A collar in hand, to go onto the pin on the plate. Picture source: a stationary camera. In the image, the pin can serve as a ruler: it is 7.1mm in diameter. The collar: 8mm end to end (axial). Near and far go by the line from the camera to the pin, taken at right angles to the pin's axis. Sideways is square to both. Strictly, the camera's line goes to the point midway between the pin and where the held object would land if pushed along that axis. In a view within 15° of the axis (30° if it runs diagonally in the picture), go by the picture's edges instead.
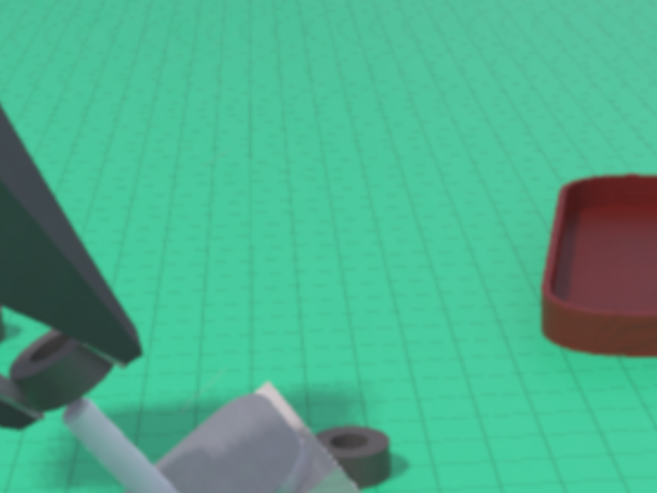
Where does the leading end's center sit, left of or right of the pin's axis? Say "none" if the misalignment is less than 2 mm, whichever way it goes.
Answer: Right
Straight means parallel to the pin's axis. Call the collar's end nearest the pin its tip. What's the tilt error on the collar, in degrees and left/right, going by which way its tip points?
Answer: 8° left
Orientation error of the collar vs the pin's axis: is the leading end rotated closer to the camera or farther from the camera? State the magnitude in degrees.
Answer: Closer, 2°
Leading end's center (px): x=75, y=382
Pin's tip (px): x=72, y=408
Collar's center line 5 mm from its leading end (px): x=60, y=361
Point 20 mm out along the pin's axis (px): x=1, y=334
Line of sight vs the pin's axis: 69°
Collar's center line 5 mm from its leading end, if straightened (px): x=58, y=364
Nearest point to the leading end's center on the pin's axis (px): x=58, y=393
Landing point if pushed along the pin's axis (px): x=89, y=397
